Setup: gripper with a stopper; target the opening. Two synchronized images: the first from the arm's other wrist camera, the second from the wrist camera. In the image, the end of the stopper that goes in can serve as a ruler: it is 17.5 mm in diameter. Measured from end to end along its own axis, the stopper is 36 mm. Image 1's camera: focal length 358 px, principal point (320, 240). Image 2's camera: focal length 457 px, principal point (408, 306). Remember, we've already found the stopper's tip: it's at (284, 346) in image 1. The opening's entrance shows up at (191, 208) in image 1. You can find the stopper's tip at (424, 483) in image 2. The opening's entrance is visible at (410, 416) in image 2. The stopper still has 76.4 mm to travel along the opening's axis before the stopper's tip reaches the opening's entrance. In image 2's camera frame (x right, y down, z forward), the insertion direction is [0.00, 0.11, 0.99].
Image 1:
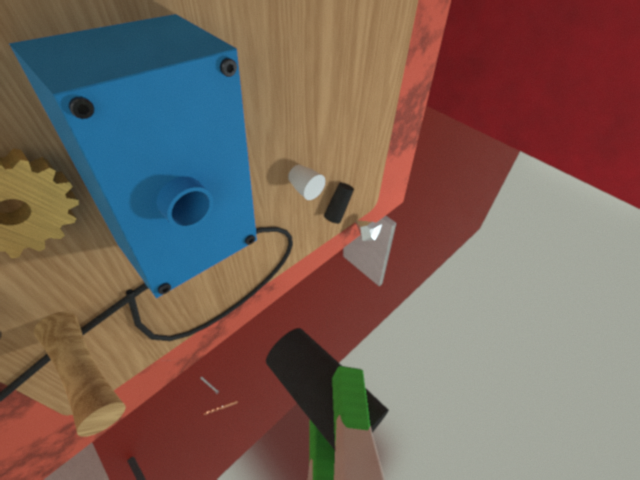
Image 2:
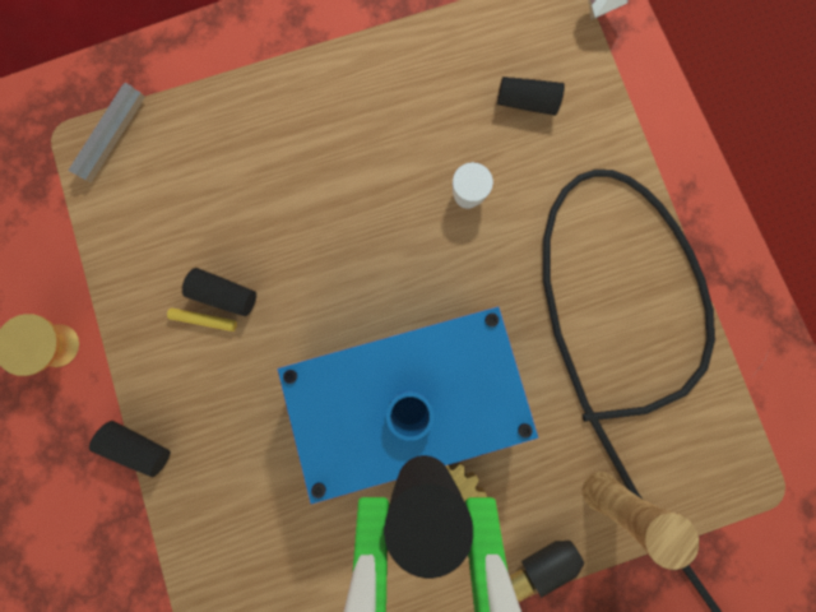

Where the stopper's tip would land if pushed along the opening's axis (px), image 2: (417, 436)
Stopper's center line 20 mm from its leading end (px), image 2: (426, 506)
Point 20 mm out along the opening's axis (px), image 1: (216, 234)
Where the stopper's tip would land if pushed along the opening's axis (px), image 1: (171, 219)
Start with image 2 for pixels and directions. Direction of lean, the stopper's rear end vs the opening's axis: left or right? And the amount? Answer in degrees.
1° left
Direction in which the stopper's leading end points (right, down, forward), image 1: [-0.69, -0.56, 0.46]
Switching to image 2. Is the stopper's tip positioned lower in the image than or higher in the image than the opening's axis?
Lower
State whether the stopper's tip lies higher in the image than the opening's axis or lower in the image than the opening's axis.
Lower
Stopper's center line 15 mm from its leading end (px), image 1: (316, 380)
